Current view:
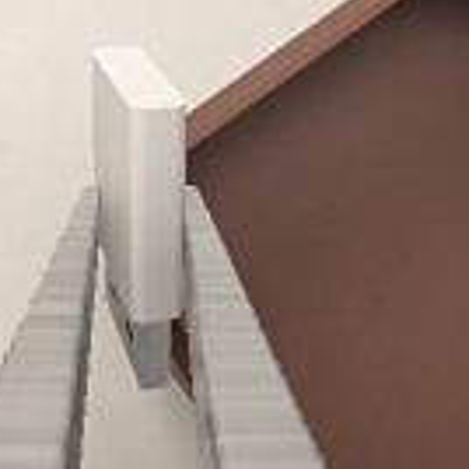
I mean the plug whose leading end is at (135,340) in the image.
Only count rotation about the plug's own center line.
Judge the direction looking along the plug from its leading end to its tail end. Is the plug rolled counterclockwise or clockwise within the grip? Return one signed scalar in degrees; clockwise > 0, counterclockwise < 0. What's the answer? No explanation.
14
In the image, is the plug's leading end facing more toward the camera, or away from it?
away
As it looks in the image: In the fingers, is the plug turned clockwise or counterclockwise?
counterclockwise
